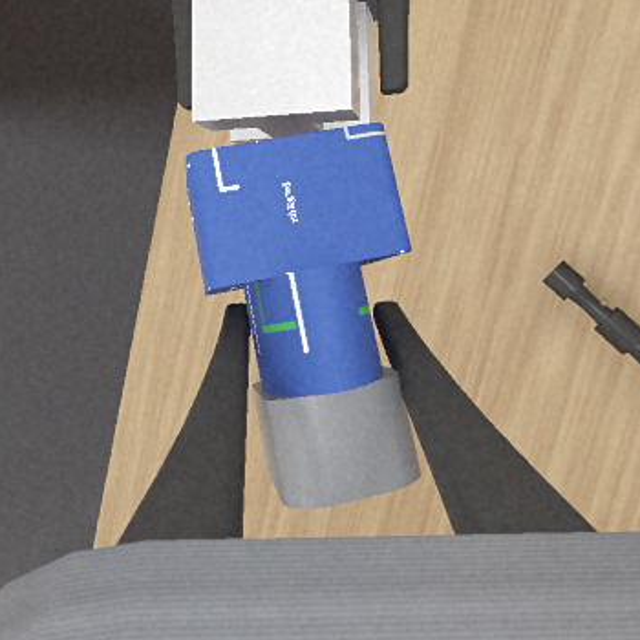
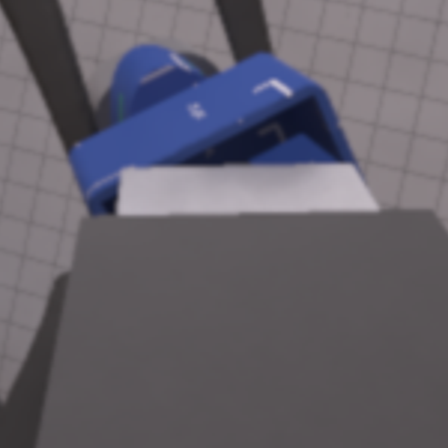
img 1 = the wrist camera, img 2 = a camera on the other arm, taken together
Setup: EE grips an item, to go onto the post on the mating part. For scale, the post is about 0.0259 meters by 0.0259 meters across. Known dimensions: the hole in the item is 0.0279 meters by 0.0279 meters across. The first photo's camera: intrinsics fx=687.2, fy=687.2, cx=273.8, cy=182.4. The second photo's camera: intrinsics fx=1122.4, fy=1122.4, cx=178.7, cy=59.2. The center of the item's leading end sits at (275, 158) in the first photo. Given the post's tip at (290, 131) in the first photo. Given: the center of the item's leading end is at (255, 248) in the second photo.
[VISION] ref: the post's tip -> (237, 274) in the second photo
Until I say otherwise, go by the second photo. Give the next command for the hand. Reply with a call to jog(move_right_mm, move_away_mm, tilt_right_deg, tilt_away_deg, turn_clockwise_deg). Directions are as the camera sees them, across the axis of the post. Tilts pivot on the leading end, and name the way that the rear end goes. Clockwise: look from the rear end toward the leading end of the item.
jog(-2.6, 0.7, 11, 2, -24)

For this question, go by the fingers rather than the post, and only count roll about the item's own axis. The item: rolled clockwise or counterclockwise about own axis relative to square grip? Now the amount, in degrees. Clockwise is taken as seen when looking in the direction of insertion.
Clockwise, 6°
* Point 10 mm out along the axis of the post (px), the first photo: (291, 188)
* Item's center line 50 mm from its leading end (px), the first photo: (335, 460)
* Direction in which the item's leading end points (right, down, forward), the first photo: [-0.19, -0.97, 0.17]
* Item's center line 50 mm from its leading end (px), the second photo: (171, 142)
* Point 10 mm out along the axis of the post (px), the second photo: (231, 243)
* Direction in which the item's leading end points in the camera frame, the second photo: [0.21, 0.18, -0.96]
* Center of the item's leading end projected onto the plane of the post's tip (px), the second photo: (259, 264)
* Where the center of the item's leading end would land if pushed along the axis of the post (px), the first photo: (275, 130)

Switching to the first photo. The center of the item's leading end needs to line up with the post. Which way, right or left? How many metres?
Right, 0.0027 m

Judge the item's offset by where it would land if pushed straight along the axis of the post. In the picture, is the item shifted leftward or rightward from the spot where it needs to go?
It's shifted leftward.
